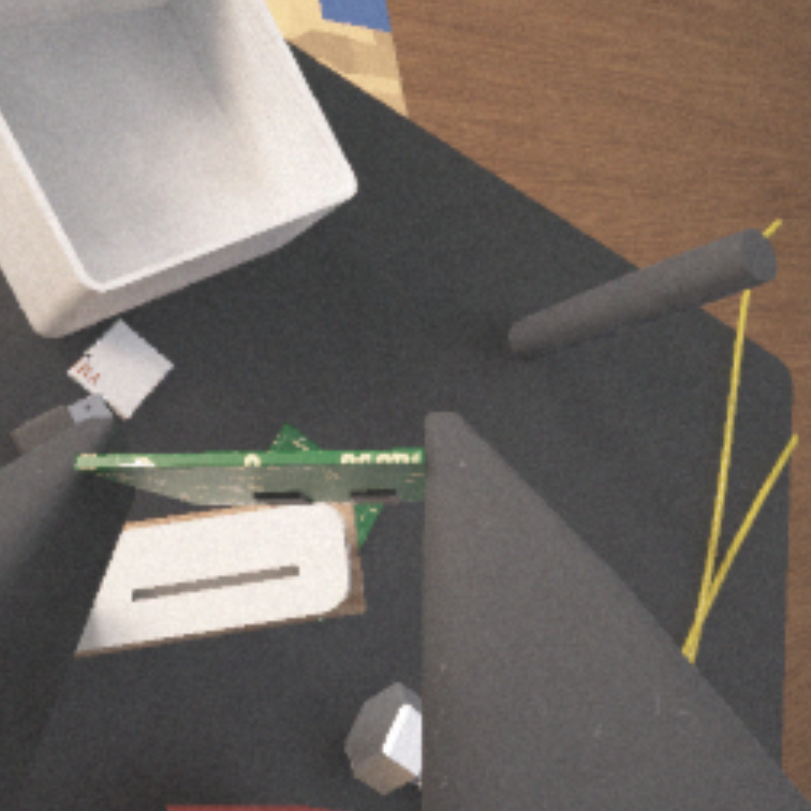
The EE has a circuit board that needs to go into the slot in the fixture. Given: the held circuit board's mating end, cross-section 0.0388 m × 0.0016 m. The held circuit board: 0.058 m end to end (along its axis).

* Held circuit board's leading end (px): (316, 499)
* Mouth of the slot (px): (215, 583)
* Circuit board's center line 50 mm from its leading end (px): (263, 466)
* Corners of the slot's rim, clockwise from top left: (131, 589), (298, 564), (299, 576), (132, 602)
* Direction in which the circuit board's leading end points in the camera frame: [-0.05, 0.29, 0.96]
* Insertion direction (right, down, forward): [-0.04, 0.24, 0.97]
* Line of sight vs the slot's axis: 14°

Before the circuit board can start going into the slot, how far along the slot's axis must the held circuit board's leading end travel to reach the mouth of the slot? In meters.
Can't tell exactly from nearly end-on: roughly 0.062 to 0.087 m. A side view would help.
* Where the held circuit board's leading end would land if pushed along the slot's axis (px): (356, 505)
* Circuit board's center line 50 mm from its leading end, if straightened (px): (255, 489)

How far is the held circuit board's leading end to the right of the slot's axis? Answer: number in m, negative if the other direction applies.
0.033

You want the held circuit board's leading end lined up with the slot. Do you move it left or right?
Left

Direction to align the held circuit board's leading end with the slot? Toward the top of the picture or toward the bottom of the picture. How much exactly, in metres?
Down, 0.018 m

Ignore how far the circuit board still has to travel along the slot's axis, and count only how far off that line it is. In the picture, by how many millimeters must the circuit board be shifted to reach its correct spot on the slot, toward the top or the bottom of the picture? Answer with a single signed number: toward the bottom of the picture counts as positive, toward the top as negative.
+18 mm

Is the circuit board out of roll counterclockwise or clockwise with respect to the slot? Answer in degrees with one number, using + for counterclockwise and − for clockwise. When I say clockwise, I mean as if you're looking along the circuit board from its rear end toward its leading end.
-7

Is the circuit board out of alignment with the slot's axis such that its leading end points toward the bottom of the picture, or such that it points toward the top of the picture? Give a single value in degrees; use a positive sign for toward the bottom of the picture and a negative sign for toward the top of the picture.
3

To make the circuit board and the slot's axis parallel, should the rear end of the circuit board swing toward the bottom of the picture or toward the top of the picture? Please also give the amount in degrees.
Down, 3°

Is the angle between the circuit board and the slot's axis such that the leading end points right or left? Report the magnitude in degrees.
Left, 1°

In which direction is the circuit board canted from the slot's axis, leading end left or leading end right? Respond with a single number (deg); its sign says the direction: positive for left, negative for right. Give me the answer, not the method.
1
